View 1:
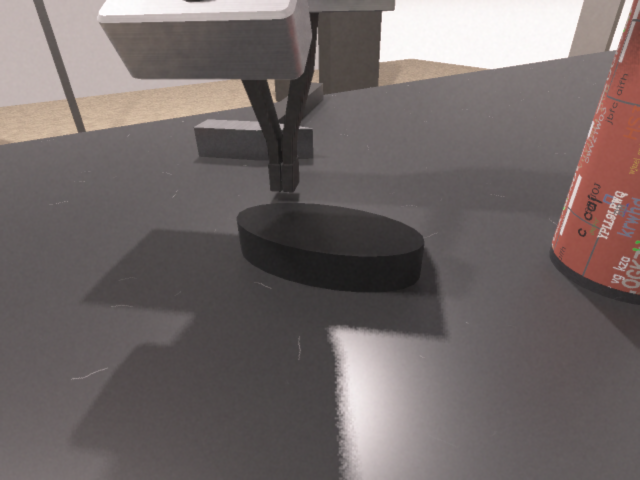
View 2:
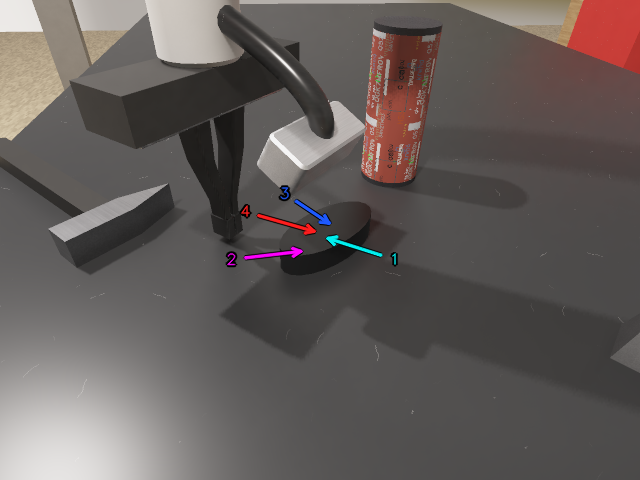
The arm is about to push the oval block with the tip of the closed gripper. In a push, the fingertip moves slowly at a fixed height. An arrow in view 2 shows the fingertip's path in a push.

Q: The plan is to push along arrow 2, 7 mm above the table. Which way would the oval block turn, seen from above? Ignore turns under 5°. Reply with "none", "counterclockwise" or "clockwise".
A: counterclockwise
